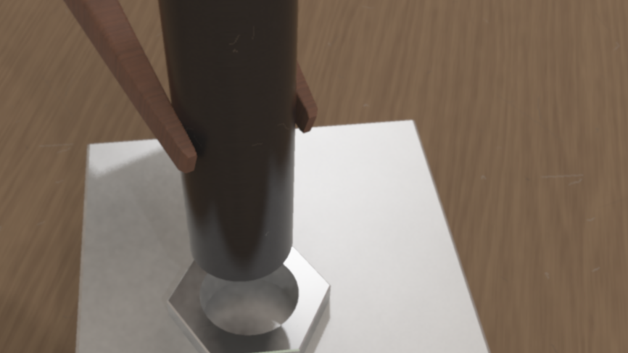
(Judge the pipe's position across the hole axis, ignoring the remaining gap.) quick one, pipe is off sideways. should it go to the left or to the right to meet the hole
to the right
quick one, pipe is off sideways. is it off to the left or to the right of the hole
to the left
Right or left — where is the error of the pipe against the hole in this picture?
Left
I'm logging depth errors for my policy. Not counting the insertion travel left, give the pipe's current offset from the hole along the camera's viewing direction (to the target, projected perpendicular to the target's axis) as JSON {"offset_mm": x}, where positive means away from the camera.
{"offset_mm": 2.6}
